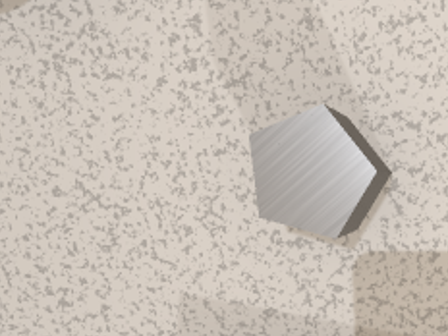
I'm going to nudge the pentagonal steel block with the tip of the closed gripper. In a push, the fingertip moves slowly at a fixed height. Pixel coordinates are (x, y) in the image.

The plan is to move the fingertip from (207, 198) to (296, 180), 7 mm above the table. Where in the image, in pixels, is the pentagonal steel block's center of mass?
(323, 174)

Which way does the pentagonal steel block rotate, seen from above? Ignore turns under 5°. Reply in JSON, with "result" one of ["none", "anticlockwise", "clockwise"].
{"result": "none"}
